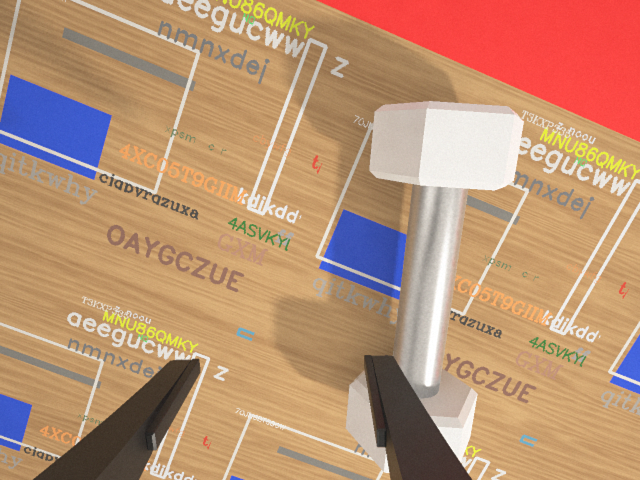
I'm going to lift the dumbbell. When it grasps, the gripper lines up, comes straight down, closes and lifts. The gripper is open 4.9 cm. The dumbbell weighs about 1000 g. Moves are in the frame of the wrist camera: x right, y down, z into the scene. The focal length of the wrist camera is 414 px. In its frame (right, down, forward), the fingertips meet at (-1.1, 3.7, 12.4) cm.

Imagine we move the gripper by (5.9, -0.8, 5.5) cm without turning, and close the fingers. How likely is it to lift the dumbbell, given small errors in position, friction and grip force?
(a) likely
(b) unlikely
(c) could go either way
b
